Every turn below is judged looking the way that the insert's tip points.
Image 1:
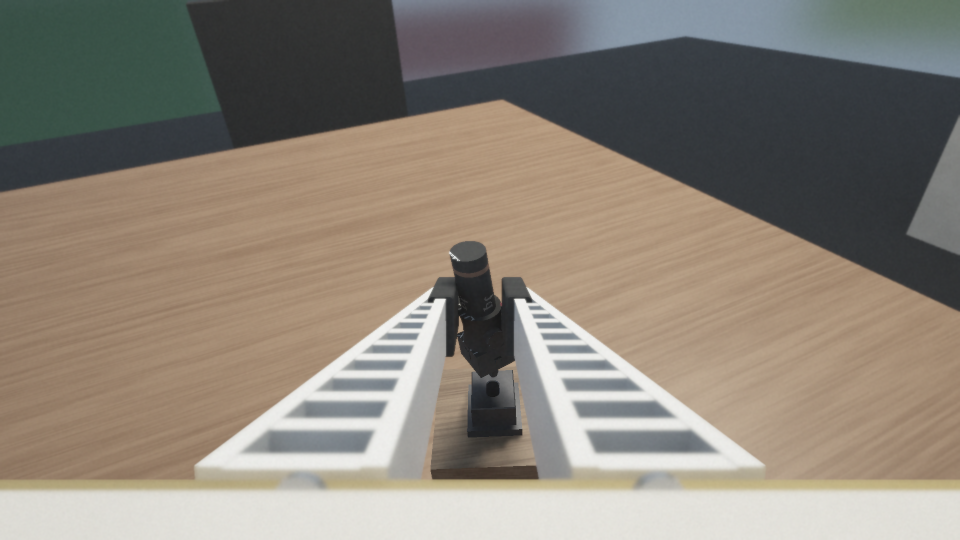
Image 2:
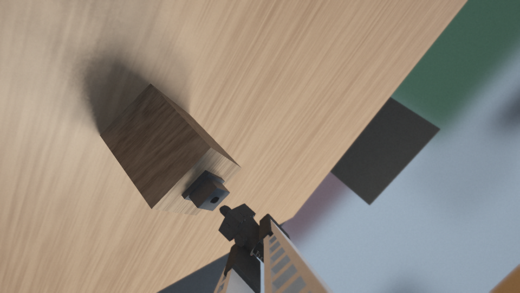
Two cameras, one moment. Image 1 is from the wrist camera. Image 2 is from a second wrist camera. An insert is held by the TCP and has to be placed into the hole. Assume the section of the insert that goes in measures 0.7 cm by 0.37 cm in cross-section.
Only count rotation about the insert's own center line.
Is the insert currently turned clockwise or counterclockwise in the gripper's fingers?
Counterclockwise

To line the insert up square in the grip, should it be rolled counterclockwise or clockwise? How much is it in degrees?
Clockwise, 28°
